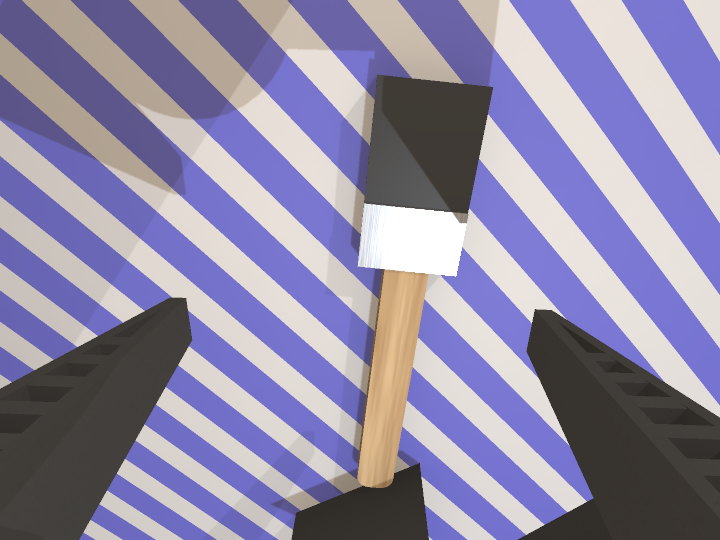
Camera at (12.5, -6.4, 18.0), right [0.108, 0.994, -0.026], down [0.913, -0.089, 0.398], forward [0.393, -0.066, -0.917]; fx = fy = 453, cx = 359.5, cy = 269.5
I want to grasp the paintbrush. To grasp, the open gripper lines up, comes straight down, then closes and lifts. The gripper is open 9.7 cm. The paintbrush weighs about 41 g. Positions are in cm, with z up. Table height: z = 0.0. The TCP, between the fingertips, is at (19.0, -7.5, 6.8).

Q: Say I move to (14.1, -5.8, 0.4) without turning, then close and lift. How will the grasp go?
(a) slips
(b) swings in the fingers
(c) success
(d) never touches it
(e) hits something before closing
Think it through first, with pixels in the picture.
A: Open fingertips: (263, 114) and (526, 121)
Their height above the table: 0.4 cm
Way in: clear.
The fingers overlap it by 0.8 cm from their tips.
Width at the pads: 3.9 cm
Once gripped, the pads press on it head-on.
Weight: about 41 g
Center of mass: (403, 281), 6.6 cm horizontally from the middle of where it's gripped
The pads can hold that.
Answer: c
